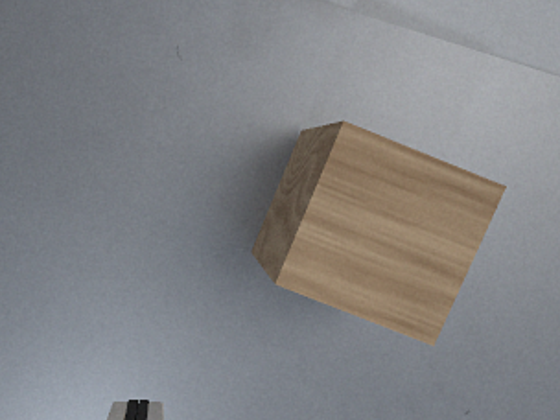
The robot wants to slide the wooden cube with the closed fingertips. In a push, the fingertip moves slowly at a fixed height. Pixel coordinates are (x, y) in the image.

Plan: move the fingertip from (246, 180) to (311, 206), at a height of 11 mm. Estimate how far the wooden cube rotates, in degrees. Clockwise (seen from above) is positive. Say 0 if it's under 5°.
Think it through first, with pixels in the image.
In the image, it goes mostly right.
The center of mass is at (359, 224). Projected to the push's height, it's at (343, 218).
The push's line passes through the center of mass.
Pushing right, through the center of mass, slides it with almost no turn.
Answer: 0
